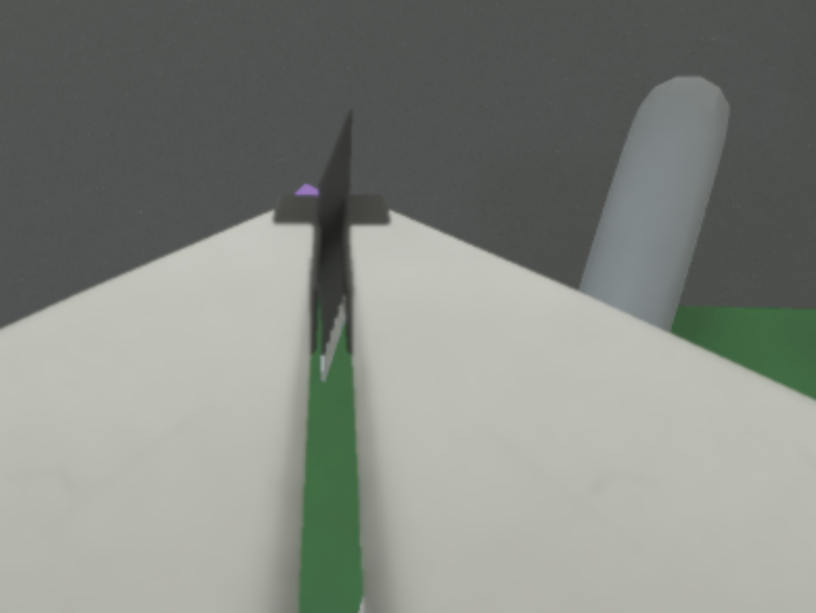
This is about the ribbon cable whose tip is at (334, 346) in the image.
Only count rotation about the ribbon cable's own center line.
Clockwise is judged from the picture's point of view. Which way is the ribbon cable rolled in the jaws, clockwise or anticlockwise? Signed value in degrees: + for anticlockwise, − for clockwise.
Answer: -16

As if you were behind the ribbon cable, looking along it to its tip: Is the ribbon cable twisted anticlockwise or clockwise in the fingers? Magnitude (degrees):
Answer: 16 degrees clockwise

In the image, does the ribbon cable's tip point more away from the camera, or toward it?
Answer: Away
